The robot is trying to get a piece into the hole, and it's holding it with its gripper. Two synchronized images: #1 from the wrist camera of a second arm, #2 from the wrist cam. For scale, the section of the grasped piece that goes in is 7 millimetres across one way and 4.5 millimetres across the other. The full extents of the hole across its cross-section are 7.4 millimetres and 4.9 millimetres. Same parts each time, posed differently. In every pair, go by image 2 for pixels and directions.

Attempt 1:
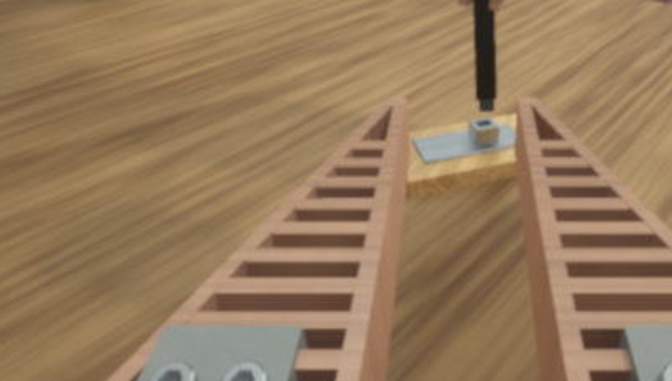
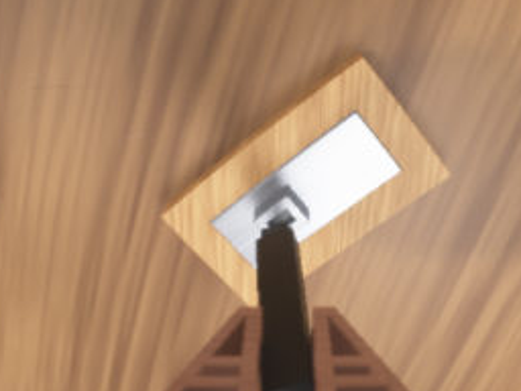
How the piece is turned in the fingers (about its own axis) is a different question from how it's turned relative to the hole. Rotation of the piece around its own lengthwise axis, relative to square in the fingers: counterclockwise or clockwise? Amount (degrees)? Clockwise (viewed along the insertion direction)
Counterclockwise, 20.2°

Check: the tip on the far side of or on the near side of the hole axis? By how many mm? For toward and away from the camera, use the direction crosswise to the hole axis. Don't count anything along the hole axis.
Near side, 0.7 mm

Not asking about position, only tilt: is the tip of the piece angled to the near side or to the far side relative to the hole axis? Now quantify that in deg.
Far side, 3.0°

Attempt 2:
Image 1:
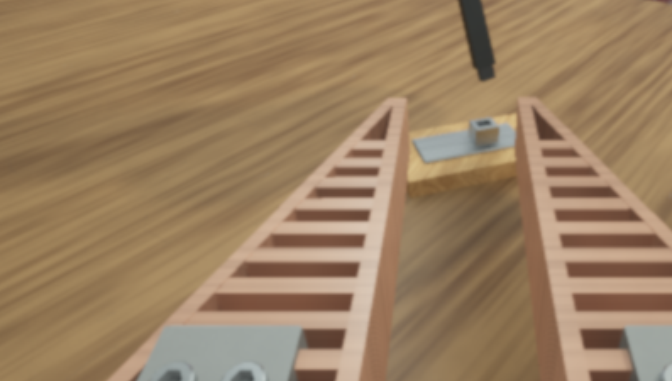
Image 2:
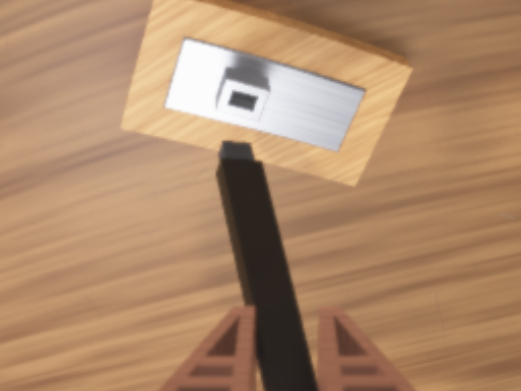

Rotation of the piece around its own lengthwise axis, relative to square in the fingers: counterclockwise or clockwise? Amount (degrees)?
Clockwise, 17.7°

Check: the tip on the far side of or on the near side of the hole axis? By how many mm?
Far side, 2.0 mm

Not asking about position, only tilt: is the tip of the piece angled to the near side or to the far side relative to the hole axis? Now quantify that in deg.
Near side, 14.4°

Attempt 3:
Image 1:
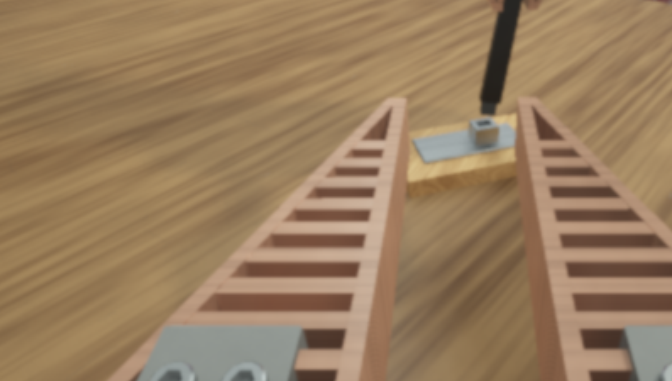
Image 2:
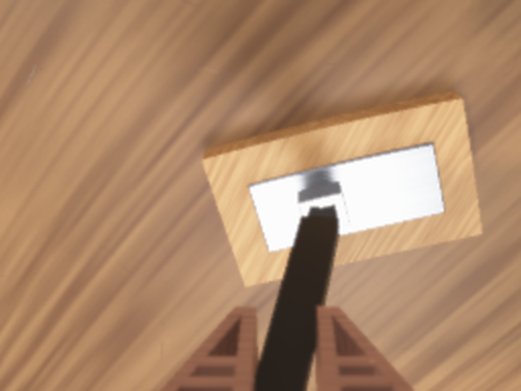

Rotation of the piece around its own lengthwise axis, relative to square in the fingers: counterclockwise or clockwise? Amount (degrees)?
Counterclockwise, 0.2°

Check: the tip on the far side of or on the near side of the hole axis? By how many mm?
Near side, 3.4 mm

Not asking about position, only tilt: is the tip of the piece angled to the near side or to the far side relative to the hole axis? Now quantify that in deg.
Near side, 1.1°

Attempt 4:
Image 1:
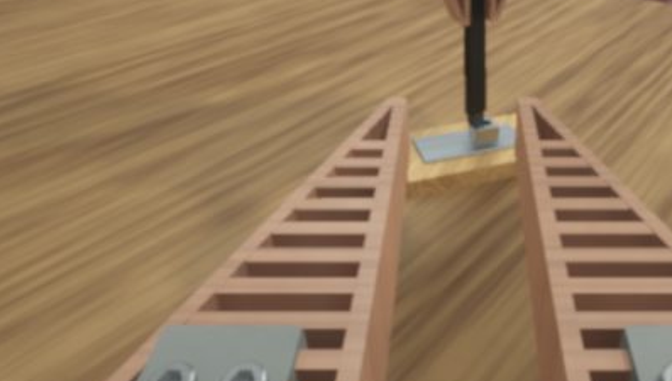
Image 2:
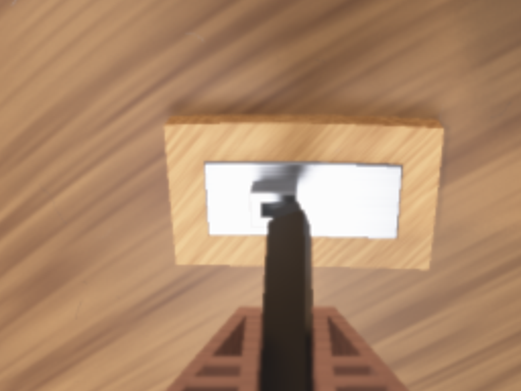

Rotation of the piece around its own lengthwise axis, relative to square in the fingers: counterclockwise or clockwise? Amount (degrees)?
Counterclockwise, 20.9°

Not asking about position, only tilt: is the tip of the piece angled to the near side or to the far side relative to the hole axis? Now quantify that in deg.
Near side, 2.5°

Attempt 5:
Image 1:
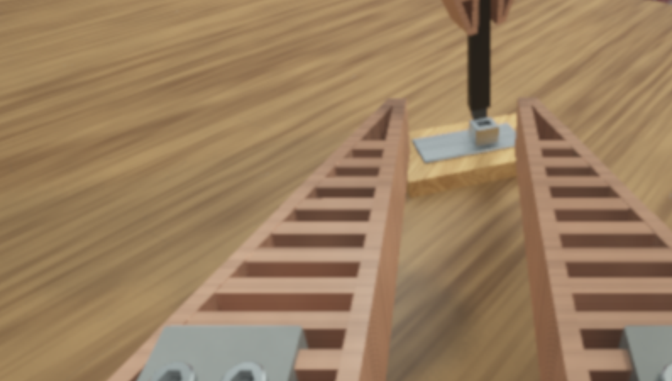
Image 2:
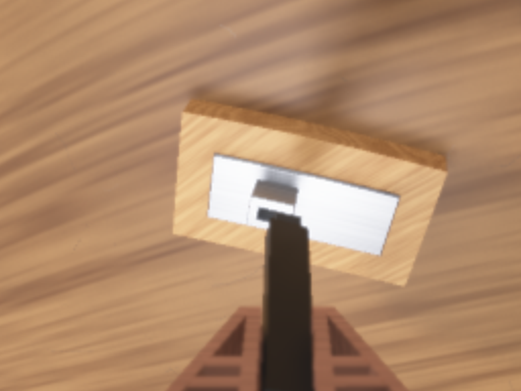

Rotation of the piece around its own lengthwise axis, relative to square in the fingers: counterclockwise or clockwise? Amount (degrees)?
Clockwise, 15.3°

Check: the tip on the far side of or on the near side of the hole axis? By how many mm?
Near side, 5.3 mm

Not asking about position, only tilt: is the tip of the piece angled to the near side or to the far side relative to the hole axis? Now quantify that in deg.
Far side, 12.2°

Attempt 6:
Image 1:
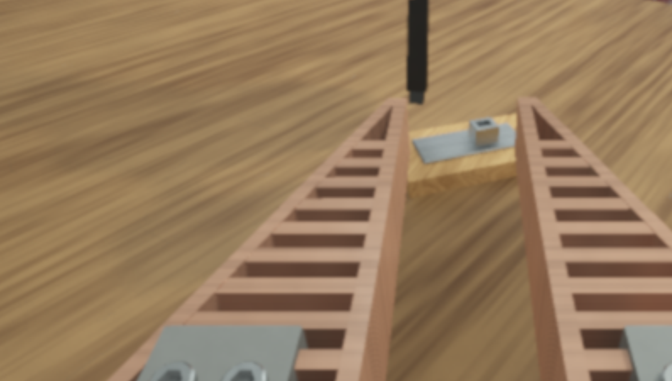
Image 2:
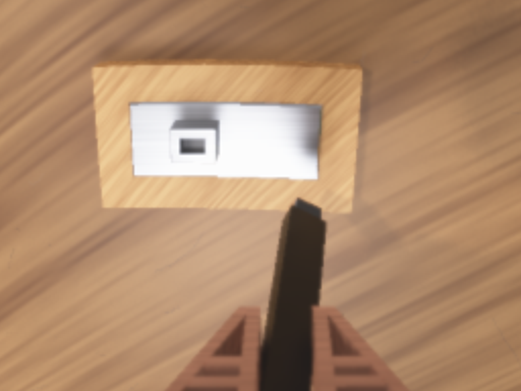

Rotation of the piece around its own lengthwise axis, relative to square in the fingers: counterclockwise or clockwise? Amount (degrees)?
Clockwise, 26.3°

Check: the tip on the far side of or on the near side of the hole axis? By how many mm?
Far side, 7.8 mm

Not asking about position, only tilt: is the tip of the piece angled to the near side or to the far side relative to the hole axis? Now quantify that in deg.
Near side, 5.6°
